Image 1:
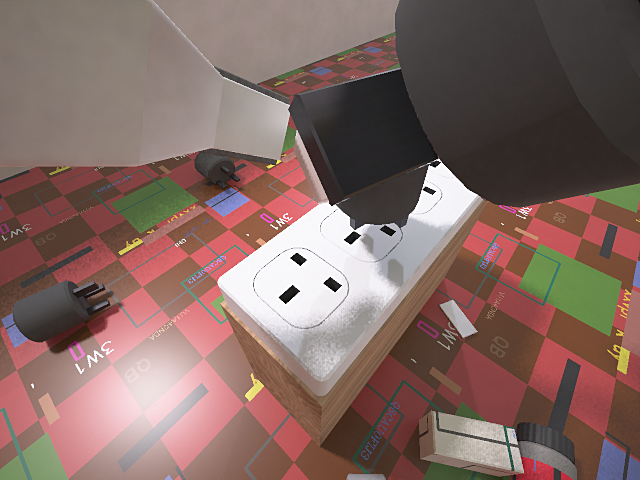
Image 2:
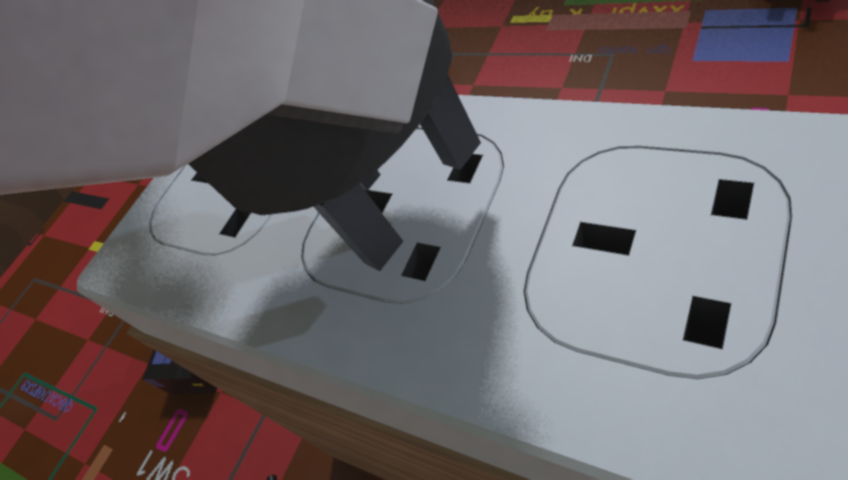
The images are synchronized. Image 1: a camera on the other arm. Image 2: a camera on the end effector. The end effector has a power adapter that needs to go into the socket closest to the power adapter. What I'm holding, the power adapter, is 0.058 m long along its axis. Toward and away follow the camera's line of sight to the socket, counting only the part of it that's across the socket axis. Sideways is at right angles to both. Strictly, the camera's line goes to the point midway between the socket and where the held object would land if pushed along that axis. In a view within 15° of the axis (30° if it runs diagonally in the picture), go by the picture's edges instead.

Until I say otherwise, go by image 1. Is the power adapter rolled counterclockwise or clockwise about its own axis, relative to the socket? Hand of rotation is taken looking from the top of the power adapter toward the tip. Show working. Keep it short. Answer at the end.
Across its tip, its midline runs from [352, 228] to [387, 208]
Matched to the socket, that would run from [356, 232] to [383, 205]
So it's rolled about 15° clockwise
Answer: Clockwise

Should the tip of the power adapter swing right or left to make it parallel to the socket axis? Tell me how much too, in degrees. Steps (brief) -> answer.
Tip at [370, 218]
10 mm back along its center line: [371, 205]
If it were straight, that would be at [373, 203]
The difference has a component of 1.2 px left
At about 2.06 px/mm, that's 1.2 / 2.06 = 0.6 mm
Its top leans asin(0.6 / 10) = 3° that way, so its tip points right
Answer: Left, 3 degrees

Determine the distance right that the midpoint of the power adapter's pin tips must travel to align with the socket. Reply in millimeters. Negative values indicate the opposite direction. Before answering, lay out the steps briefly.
Tip at [370, 218], socket at [360, 230]
Gap along the axis ≈ 9.1 mm
Pushed straight in, it lands at [367, 230]
Its miss has a component of 6.9 px right
Scale that way ≈ 1.87 px/mm
Offset = 6.9 / 1.87 = 3.7 mm
Answer: -3.7

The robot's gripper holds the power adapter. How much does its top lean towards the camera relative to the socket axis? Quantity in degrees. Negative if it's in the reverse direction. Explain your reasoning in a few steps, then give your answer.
If it were straight, the power adapter would be seen about 47° from end-on
It's seen about 41° from end-on
Its top leans 47 - 41 = 6° towards the camera, so its tip points away from the camera
Answer: 6
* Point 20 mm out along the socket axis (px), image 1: [365, 201]
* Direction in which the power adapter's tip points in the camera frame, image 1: [0.07, 0.59, 0.80]
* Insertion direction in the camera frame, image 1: [-0.01, 0.66, 0.75]
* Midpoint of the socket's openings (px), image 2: [400, 205]
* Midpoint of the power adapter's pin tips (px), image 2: [388, 189]
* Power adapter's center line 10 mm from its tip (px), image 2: [360, 150]
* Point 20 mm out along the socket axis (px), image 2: [360, 132]
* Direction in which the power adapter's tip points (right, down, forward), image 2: [0.42, 0.55, 0.72]
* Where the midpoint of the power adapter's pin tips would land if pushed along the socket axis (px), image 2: [405, 219]

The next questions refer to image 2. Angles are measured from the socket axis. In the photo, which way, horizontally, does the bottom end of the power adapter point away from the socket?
Right

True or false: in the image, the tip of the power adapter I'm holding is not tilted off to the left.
True

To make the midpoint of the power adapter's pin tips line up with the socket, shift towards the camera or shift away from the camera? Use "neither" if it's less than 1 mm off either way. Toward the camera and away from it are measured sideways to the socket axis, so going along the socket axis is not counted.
Away

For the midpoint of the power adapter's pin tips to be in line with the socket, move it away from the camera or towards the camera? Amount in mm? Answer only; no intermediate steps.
Away, 3.7 mm
